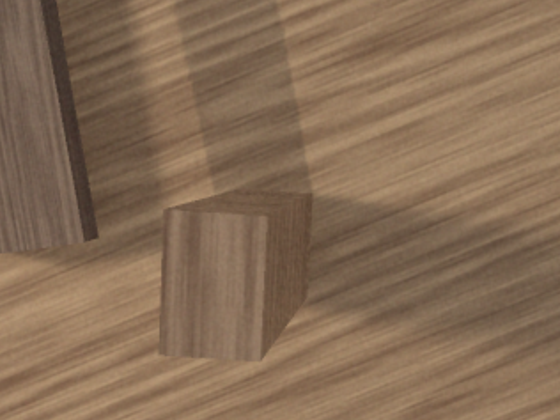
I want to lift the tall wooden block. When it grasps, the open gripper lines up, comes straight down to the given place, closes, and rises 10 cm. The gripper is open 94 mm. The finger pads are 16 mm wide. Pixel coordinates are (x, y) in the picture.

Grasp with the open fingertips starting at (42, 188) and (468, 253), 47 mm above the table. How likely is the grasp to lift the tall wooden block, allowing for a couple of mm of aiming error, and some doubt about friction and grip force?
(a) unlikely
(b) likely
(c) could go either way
b
